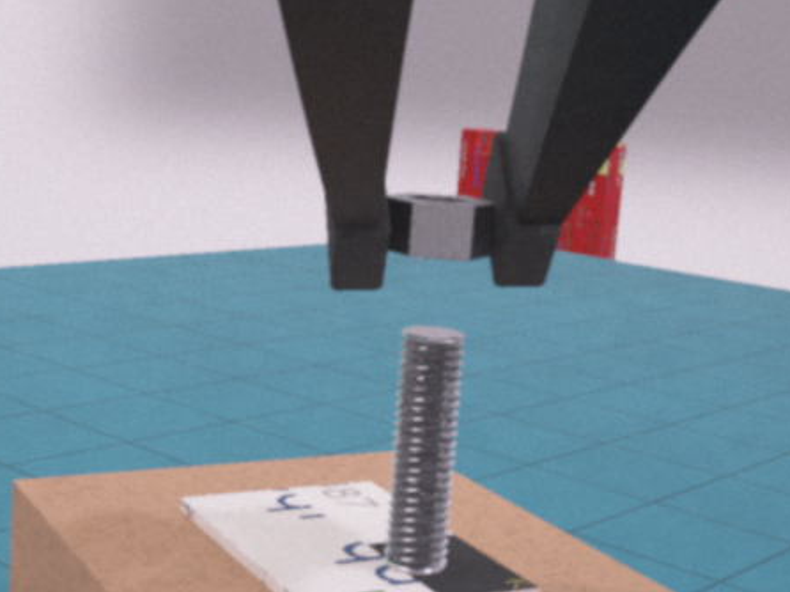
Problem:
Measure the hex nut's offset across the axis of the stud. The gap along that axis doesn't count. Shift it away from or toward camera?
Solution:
Toward
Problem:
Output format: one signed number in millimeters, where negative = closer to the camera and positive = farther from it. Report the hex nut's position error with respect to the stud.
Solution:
7.6
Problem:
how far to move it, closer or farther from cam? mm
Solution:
closer, 7.6 mm
